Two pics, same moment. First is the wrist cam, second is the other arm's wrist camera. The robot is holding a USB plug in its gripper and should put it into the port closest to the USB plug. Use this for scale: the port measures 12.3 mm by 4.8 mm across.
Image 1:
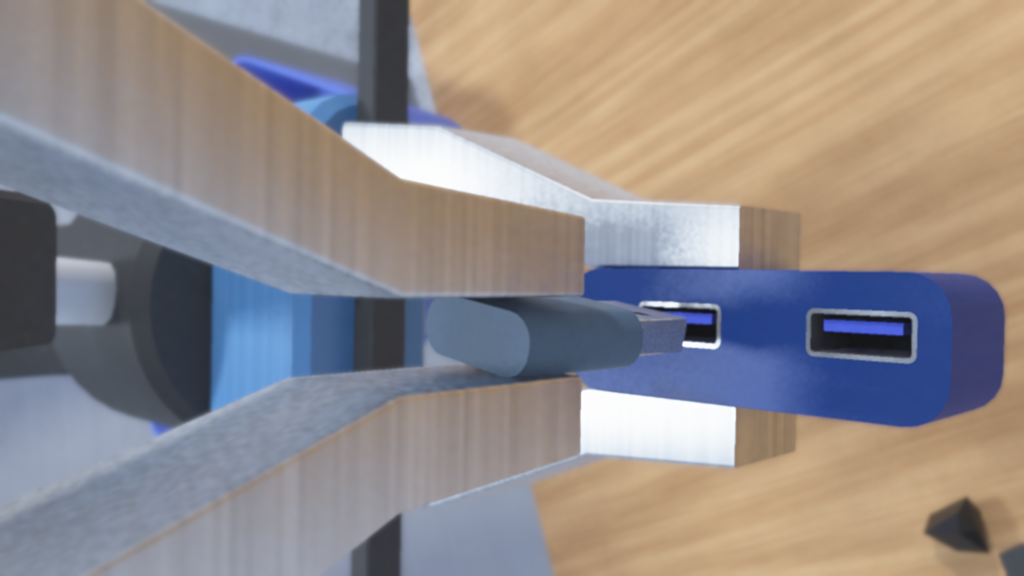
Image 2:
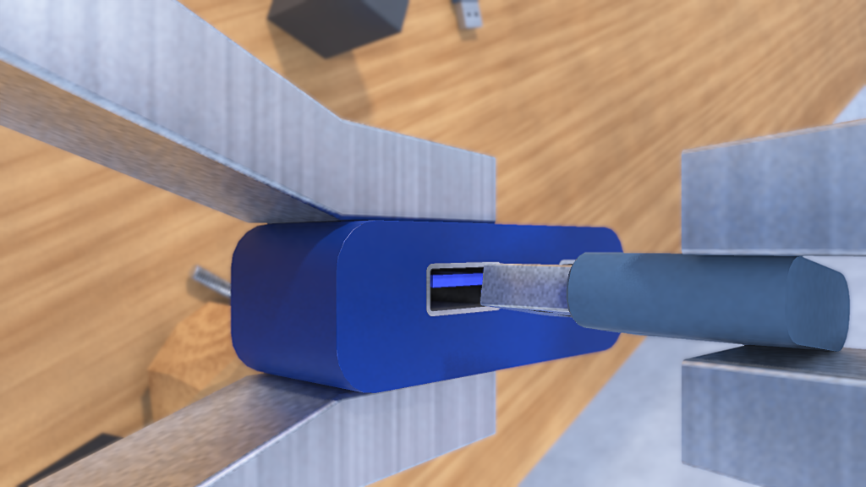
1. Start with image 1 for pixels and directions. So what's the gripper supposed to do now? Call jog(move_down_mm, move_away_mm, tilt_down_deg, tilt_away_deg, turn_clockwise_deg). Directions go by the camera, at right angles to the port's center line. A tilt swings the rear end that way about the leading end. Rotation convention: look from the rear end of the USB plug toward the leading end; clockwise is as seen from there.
jog(0.0, 0.0, 0, 0, -9)
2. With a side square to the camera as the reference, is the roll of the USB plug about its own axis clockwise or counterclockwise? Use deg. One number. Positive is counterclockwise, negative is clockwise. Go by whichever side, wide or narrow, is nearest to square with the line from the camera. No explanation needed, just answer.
-14
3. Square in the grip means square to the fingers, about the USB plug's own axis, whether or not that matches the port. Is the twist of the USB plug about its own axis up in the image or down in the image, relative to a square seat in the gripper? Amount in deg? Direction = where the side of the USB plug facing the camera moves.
down, 9°
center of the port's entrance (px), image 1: [678, 324]
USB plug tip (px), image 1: [647, 325]
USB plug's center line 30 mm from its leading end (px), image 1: [486, 333]
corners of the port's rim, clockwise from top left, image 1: [641, 305], [717, 308], [716, 344], [641, 338]
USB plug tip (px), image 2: [515, 290]
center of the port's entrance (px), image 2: [466, 287]
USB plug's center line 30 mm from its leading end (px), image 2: [797, 304]
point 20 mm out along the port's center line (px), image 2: [616, 295]
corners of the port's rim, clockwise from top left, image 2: [429, 268], [499, 266], [499, 305], [429, 311]
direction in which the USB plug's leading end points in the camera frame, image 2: [-0.72, 0.00, 0.69]
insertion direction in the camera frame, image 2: [-0.72, 0.00, 0.69]
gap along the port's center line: 7.3 mm
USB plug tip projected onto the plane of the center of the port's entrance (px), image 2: [466, 287]
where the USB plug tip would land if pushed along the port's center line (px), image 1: [678, 324]
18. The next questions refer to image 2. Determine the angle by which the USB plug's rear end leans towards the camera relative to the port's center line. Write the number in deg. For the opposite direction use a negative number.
0
